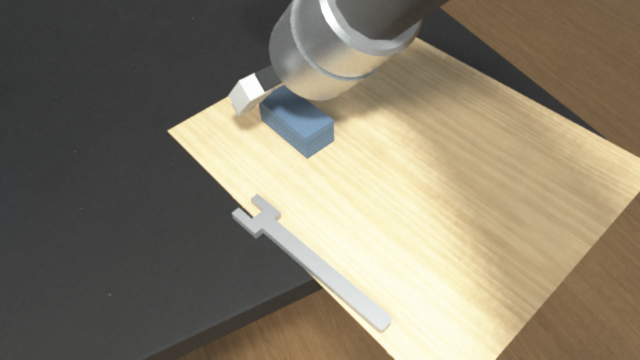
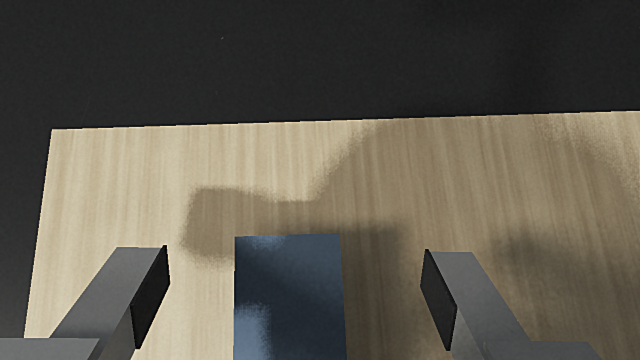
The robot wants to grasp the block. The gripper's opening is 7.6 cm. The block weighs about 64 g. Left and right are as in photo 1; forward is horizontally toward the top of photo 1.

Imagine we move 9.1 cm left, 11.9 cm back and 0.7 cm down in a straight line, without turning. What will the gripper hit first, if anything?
Nothing
